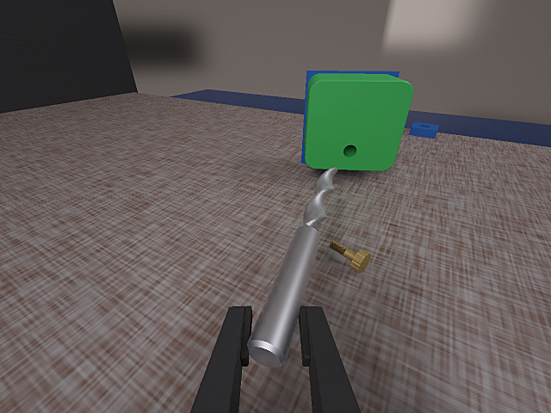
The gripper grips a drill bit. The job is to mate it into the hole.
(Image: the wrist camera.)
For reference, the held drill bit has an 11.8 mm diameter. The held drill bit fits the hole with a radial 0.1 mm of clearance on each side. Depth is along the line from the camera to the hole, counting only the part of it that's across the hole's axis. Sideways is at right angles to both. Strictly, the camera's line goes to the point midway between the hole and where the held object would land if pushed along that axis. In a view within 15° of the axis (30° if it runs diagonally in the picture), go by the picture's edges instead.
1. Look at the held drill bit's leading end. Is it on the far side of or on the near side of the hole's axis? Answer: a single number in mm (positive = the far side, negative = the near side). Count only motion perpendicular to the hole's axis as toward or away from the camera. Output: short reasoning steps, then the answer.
Leading end at (330, 173), hole at (350, 151)
Gap along the axis ≈ 75.1 mm
Pushed straight in, it lands at (322, 137)
Its miss has a component of 22.6 px to the near side
Scale that way ≈ 1.01 px/mm
Offset = 22.6 / 1.01 = 22.4 mm
Final answer: -22.4

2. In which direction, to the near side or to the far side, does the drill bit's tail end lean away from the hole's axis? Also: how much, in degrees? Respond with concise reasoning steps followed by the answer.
Leading end at (330, 173)
50 mm back along its center line: (316, 212)
If it were straight, that would be at (339, 215)
The difference has a component of 8.5 px to the near side
At about 1.62 px/mm, that's 8.5 / 1.62 = 5.2 mm
Its tail end leans asin(5.2 / 50) = 6° that way, so its leading end points to the far side
Final answer: 6 deg to the near side

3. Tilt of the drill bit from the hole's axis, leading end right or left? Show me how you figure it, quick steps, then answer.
Leading end at (330, 173)
50 mm back along its center line: (316, 212)
If it were straight, that would be at (339, 215)
The difference has a component of 21.0 px left
At about 1.97 px/mm, that's 21.0 / 1.97 = 10.7 mm
Its tail end leans asin(10.7 / 50) = 12° that way, so its leading end points right
Final answer: right
